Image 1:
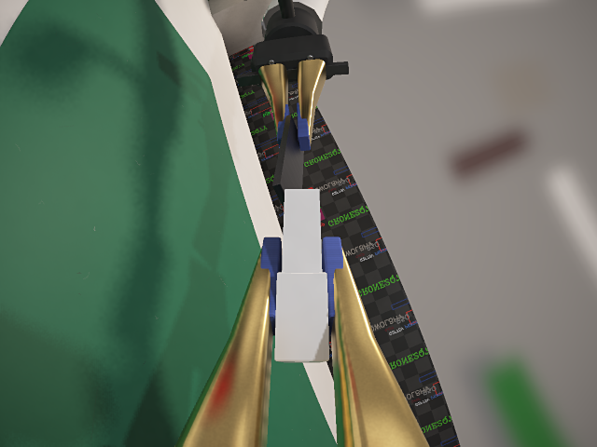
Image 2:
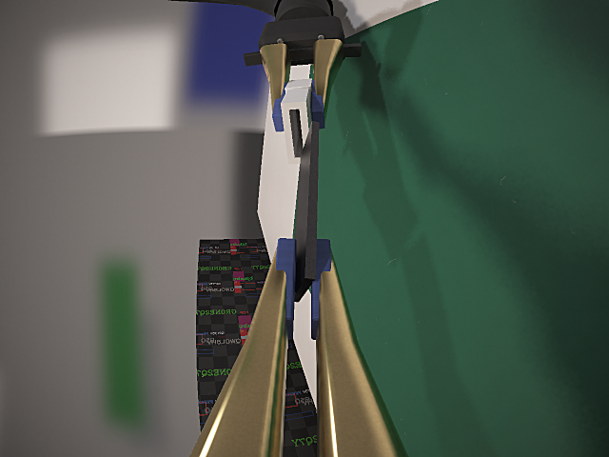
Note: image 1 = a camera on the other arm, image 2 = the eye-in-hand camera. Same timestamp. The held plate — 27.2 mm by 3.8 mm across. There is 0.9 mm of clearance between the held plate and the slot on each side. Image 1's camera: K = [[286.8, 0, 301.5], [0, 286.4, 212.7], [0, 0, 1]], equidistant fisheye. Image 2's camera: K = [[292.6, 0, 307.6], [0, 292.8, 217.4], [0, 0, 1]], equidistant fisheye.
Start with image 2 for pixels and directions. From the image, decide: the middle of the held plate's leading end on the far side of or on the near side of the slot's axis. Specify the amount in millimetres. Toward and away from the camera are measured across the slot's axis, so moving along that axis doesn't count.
0.8 mm to the far side

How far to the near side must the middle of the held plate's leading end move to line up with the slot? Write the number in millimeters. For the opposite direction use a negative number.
0.8

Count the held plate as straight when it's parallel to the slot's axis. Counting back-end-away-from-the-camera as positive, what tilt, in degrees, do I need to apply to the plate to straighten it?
-18.7 degrees

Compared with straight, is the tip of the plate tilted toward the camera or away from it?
The tip is tilted 18.7° toward the camera.

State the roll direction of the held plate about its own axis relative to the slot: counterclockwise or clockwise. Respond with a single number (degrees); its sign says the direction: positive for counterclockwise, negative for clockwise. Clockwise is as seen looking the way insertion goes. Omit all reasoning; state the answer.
-19.3

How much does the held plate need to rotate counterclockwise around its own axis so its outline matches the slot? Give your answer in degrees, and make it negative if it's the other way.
19.3

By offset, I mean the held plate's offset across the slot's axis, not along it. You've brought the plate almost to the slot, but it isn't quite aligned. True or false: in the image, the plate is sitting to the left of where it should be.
False

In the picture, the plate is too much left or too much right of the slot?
Too much right

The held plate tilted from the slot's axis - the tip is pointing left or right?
left

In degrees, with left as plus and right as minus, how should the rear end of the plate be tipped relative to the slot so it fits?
+2.9°

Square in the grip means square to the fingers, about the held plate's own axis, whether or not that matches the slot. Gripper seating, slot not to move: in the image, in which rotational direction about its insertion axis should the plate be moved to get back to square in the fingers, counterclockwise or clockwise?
Counterclockwise

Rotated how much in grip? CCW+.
-12.3°
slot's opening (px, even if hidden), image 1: (302, 212)
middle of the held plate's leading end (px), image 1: (287, 207)
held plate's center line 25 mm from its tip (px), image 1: (290, 177)
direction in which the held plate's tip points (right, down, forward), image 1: [-0.03, 0.65, -0.76]
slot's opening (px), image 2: (296, 134)
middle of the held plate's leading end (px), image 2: (309, 140)
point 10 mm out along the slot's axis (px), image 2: (295, 140)
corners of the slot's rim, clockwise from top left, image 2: (288, 109), (299, 108), (304, 157), (294, 157)
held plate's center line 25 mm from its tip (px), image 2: (307, 173)
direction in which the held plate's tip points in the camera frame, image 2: [0.04, -0.83, 0.56]
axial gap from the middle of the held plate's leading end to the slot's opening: 4.5 mm
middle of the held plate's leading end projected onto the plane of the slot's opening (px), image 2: (309, 137)
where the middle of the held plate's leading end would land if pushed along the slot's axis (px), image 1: (286, 215)
